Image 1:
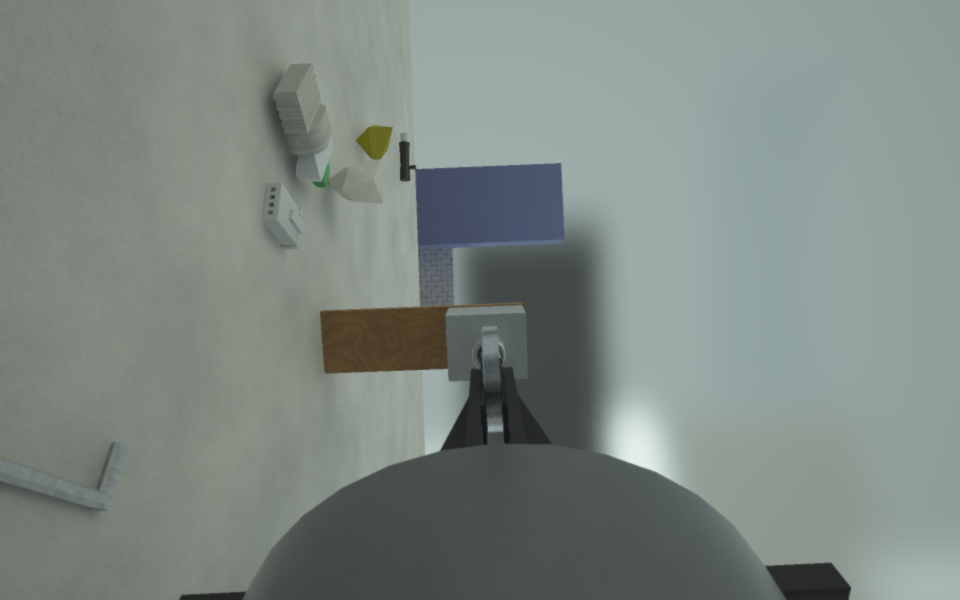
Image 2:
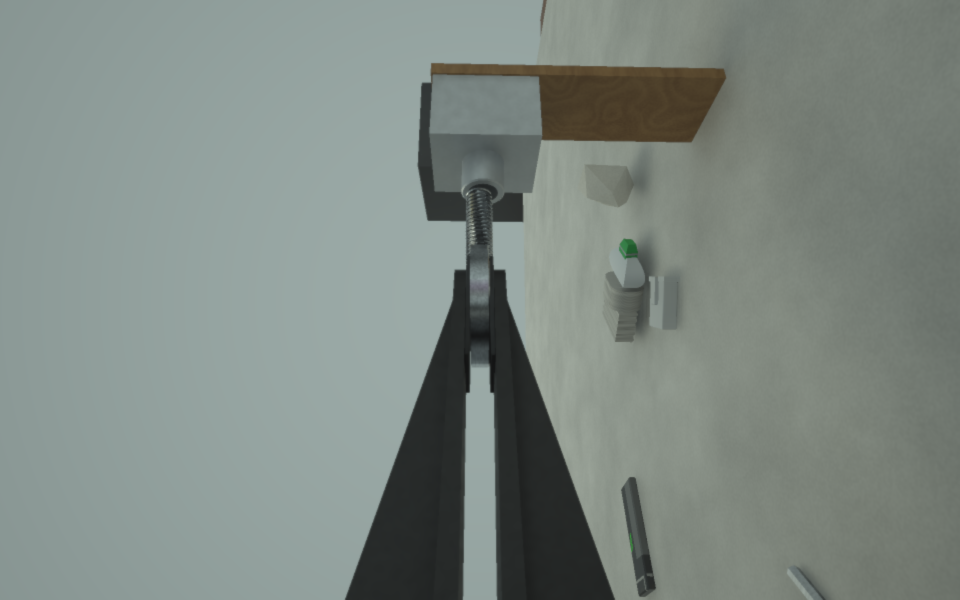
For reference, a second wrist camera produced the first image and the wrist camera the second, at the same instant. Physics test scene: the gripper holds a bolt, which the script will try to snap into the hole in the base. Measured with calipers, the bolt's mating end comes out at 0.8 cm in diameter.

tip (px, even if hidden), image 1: (491, 354)
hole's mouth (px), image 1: (488, 355)
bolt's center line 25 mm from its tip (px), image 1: (492, 369)
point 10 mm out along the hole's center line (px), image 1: (488, 361)
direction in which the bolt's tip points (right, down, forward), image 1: [0.02, -0.11, 0.99]
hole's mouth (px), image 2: (482, 193)
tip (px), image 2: (478, 194)
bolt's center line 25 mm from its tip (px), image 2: (479, 267)
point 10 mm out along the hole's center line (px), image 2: (482, 221)
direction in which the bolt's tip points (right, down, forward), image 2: [-0.01, -0.91, 0.42]
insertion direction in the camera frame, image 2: [0.00, -0.90, 0.43]
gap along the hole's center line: 0.2 mm
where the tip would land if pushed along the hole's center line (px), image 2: (478, 194)
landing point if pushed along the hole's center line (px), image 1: (491, 353)

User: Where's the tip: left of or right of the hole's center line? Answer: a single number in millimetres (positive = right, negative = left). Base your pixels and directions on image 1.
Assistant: 1.2

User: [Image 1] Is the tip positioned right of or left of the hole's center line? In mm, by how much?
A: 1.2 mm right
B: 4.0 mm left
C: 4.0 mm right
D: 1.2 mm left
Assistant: A

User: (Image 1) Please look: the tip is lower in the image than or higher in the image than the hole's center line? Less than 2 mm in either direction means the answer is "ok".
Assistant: ok

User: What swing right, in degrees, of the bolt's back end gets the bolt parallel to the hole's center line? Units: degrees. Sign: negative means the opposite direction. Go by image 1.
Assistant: 0.7

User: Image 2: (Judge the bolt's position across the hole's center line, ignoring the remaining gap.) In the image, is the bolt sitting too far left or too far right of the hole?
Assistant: Left

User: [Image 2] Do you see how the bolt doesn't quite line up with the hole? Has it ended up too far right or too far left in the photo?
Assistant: It's ended up too far left.
